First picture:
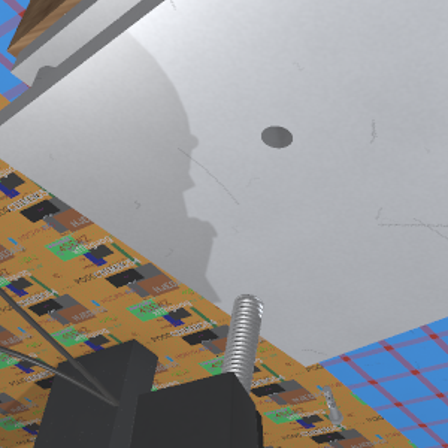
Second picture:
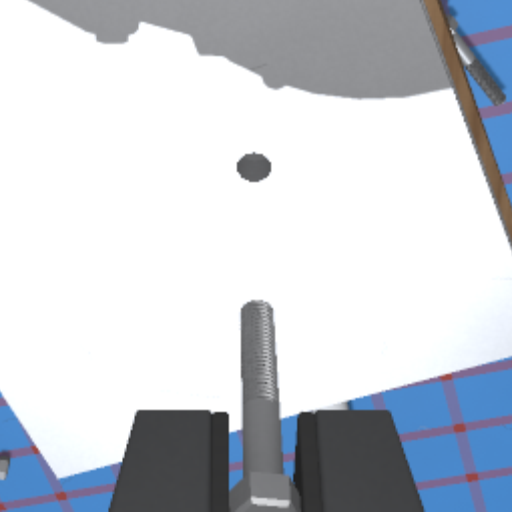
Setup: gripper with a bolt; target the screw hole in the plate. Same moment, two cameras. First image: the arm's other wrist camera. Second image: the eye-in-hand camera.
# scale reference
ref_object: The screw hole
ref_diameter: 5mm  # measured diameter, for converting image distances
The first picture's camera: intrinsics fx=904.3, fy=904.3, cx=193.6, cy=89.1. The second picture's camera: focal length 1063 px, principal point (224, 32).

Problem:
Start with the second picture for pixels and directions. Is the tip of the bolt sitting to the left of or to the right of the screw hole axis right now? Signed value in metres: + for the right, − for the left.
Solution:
0.0009

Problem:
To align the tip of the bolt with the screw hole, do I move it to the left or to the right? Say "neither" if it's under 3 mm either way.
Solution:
neither

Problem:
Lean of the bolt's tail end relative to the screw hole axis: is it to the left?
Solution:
No

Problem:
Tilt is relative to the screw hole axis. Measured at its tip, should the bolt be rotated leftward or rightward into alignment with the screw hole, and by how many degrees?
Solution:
Rightward, 2°

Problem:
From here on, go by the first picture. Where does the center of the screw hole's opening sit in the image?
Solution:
(276, 137)

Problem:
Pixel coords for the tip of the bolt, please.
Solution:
(249, 302)

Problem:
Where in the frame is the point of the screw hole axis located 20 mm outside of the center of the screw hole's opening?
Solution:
(262, 240)

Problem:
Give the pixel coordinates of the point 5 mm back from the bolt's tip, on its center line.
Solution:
(243, 335)

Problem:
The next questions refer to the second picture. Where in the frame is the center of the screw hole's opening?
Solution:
(254, 167)

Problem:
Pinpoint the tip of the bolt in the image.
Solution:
(256, 312)

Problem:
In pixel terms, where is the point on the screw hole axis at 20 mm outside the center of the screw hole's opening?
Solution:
(251, 256)

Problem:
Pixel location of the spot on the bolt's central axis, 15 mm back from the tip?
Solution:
(260, 410)

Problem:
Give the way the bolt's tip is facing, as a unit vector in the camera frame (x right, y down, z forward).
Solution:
[0.00, -0.43, 0.90]

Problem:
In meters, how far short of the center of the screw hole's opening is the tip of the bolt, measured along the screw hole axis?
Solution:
0.0307 m

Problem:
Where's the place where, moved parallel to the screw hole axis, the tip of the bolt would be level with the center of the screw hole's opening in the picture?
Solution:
(260, 165)

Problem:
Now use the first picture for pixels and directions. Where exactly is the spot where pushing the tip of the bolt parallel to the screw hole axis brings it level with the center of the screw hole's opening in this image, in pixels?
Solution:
(272, 133)
